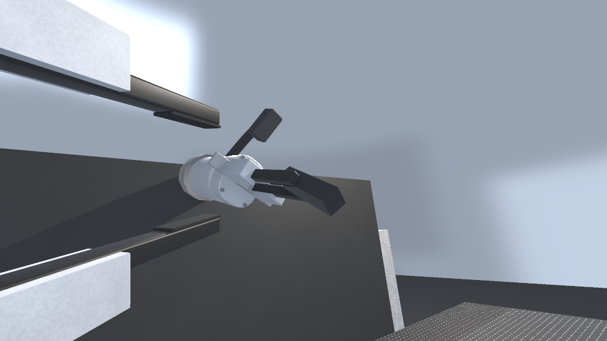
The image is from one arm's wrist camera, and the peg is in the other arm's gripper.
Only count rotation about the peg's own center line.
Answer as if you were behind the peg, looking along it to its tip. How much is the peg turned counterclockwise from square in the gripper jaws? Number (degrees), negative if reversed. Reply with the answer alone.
17
